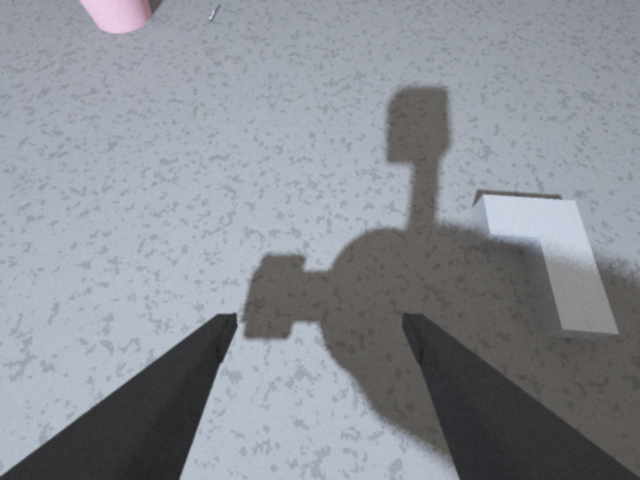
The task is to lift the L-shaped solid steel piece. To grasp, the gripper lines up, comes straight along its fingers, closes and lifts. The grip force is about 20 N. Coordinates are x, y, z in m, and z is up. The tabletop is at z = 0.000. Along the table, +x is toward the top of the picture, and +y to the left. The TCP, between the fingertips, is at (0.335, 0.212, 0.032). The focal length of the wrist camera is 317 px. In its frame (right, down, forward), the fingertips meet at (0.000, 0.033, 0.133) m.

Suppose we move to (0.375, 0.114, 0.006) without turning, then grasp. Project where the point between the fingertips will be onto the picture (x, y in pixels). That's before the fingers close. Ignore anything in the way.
(498, 256)

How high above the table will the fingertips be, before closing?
0.006 m

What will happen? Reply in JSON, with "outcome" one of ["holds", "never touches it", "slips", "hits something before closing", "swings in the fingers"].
{"outcome": "hits something before closing"}
